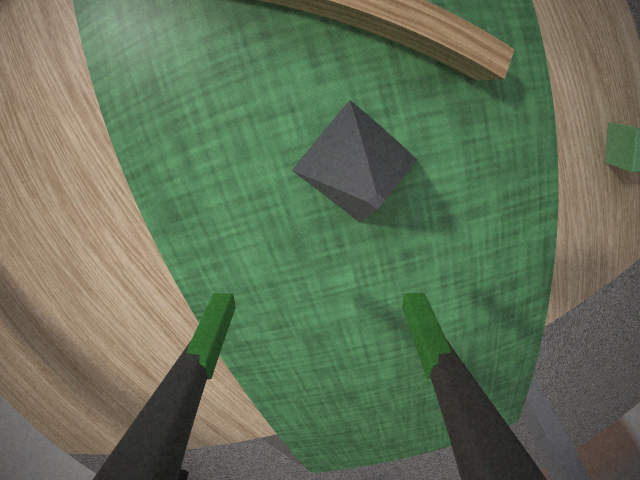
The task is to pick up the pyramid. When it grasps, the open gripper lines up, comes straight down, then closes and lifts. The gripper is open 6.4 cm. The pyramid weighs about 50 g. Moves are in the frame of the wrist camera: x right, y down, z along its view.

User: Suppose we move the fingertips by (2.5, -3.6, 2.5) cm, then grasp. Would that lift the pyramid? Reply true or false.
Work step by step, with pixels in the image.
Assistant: Open fingertips: (303, 212) and (439, 213)
Their height above the table: 3.2 cm
Way in: clear.
The fingers overlap it by 1.0 cm from their tips.
They meet a corner or a slope.
That's too steep for friction to hold.
Answer: false

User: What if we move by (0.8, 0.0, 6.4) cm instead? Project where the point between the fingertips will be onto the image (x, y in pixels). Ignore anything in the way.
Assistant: (333, 280)

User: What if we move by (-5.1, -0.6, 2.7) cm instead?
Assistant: (212, 276)
